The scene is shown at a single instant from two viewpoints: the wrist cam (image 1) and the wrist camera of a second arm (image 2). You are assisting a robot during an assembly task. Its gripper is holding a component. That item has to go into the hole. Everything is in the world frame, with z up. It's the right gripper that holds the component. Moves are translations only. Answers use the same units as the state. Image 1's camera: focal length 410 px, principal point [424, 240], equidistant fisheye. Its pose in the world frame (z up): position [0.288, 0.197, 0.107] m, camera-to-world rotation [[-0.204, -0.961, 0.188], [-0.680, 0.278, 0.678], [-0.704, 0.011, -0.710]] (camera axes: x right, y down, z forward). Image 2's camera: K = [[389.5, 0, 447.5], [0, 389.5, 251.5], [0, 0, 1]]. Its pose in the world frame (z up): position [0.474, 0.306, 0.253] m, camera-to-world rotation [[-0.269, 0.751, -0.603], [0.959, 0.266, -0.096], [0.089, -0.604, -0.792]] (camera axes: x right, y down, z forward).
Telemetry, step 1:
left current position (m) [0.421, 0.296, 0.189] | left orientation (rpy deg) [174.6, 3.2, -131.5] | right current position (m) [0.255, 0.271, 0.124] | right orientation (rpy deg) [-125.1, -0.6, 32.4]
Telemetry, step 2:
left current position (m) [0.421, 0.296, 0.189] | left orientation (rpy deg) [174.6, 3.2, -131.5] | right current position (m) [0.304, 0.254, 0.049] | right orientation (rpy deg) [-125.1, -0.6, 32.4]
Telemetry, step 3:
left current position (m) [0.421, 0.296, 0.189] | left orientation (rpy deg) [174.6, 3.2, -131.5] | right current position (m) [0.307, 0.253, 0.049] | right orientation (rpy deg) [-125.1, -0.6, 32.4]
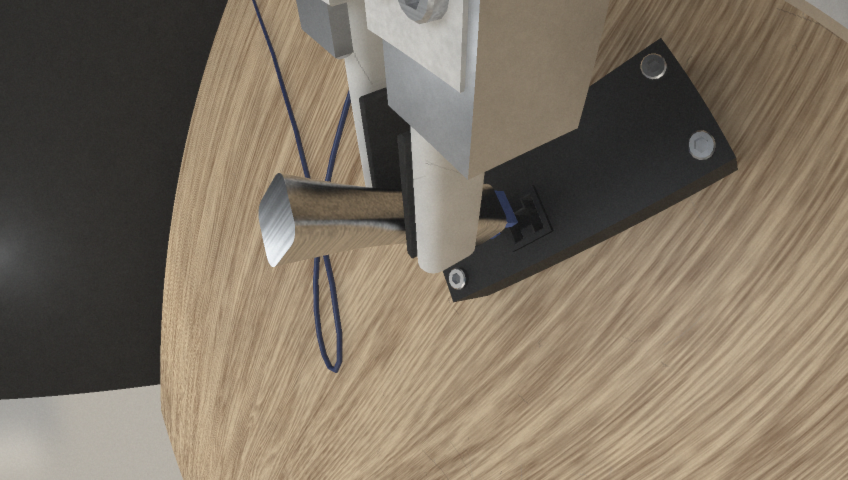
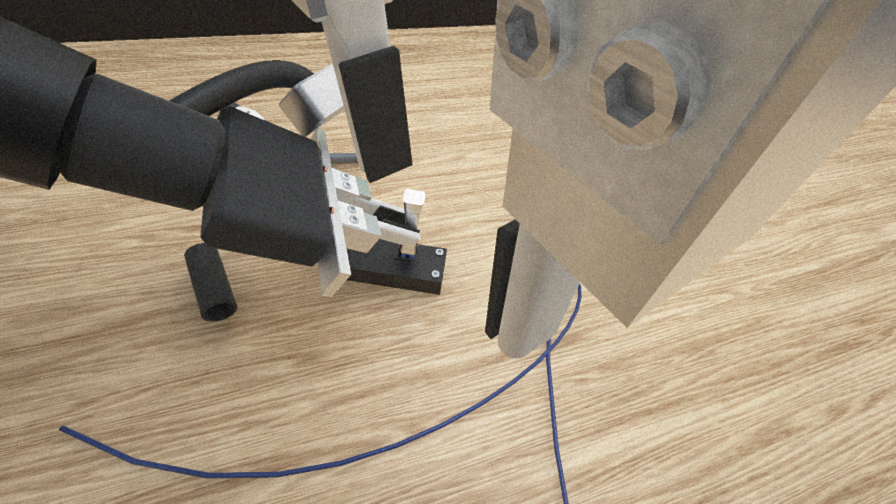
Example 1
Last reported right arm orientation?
[-125.1, -0.6, 32.4]
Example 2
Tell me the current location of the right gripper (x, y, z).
[0.307, 0.253, 0.049]
